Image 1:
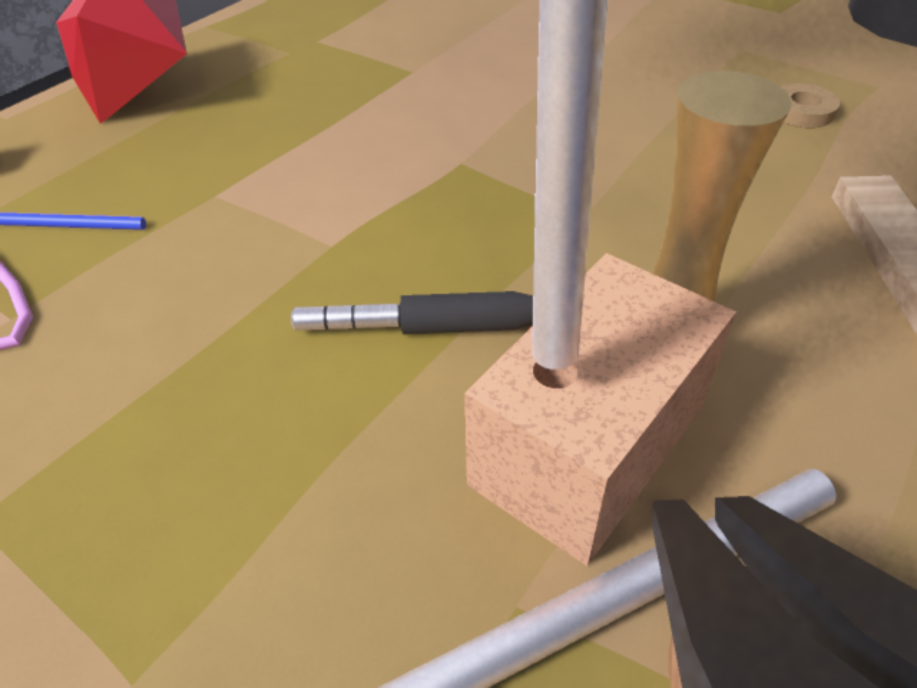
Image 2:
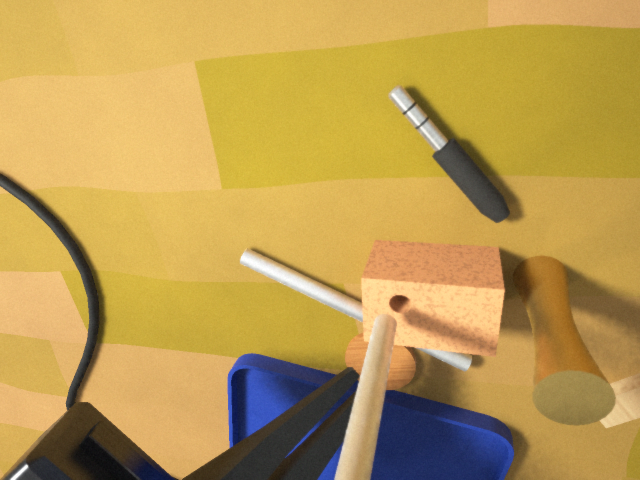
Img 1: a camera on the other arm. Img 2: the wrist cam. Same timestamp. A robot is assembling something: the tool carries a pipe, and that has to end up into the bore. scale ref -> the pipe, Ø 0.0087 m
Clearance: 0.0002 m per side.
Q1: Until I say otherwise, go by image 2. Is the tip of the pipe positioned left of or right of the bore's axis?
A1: Left

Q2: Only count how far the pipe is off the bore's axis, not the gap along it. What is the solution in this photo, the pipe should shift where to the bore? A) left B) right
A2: B

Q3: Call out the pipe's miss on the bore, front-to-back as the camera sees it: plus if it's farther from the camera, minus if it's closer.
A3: +2.8 mm

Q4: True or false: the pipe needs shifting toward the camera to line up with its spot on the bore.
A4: True

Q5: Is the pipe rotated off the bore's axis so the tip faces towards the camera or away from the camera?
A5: Away

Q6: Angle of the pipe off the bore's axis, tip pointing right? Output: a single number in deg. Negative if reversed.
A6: -0.7

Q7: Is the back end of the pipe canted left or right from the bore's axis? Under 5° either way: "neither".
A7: neither
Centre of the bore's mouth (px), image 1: (555, 371)
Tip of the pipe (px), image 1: (555, 352)
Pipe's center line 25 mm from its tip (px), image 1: (561, 244)
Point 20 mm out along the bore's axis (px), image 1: (563, 299)
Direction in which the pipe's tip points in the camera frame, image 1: [0.05, 0.72, 0.69]
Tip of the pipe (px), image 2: (385, 323)
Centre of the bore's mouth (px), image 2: (400, 304)
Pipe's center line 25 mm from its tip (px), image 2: (376, 364)
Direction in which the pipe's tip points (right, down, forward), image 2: [0.25, -0.41, 0.88]
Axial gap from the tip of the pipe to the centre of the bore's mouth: 10.8 mm
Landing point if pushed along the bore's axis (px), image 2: (389, 307)
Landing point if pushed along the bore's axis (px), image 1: (551, 389)

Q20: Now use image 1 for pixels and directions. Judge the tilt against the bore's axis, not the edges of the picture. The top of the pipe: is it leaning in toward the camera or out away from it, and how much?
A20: Out away from the camera, 2.9 degrees

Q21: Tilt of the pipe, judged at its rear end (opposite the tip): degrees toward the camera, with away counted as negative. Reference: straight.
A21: -2.9°
